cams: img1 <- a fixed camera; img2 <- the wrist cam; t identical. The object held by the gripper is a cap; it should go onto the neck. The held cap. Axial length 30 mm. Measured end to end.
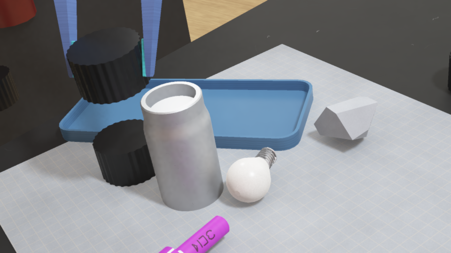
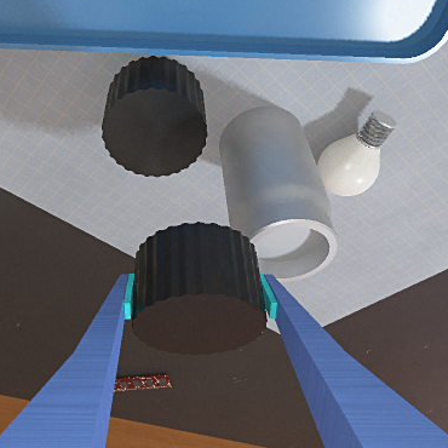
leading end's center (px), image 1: (115, 83)
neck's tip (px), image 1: (170, 96)
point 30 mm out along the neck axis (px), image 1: (161, 56)
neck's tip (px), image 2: (288, 254)
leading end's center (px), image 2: (195, 260)
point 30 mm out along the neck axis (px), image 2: (303, 313)
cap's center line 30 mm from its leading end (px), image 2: (199, 326)
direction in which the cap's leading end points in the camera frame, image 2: [-0.01, -0.78, 0.63]
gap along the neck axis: 7.6 mm
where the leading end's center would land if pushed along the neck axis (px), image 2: (194, 246)
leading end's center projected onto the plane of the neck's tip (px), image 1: (118, 92)
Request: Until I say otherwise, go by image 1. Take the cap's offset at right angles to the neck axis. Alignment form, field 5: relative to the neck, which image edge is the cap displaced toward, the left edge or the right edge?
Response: Left edge
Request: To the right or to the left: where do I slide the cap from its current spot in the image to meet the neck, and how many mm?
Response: To the right, 34.0 mm
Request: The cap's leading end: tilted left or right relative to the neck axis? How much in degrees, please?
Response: right, 2°
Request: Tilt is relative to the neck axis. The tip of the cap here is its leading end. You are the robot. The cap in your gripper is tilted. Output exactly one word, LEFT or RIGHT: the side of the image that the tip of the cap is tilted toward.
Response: RIGHT
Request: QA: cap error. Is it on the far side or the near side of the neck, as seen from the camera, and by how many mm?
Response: Far side, 23.8 mm
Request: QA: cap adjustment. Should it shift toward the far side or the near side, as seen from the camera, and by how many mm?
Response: Near side, 23.8 mm
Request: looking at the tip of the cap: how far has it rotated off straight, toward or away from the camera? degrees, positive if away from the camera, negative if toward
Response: +4°
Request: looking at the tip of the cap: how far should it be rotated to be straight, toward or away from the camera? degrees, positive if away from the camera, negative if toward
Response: -4°
